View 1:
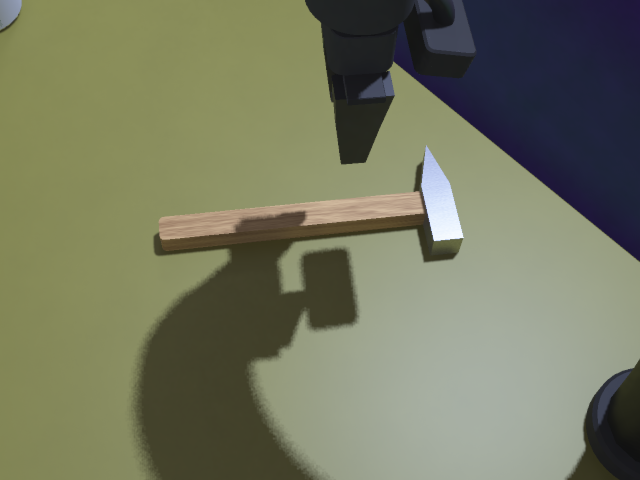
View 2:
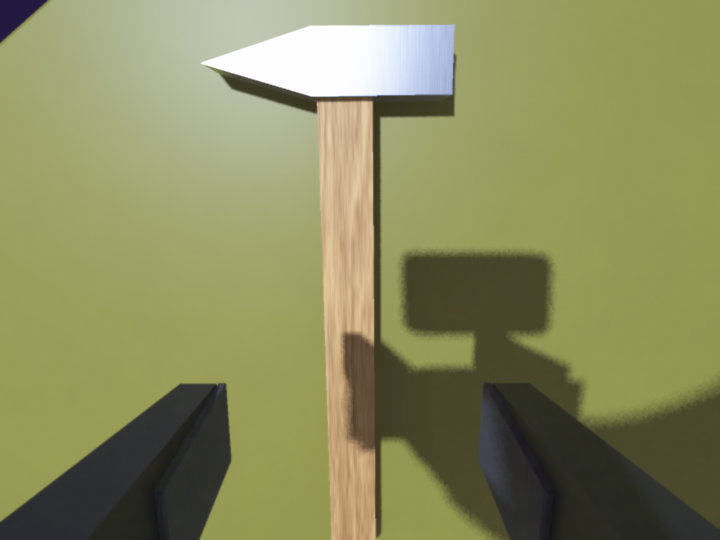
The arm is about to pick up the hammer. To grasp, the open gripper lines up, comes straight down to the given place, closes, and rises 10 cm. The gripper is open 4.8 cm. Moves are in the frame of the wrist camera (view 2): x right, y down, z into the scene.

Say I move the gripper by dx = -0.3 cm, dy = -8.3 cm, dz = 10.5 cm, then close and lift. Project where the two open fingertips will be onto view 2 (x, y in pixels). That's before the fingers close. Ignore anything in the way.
[292, 140] and [407, 140]

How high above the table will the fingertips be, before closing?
1.3 cm

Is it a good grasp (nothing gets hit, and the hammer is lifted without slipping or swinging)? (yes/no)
yes
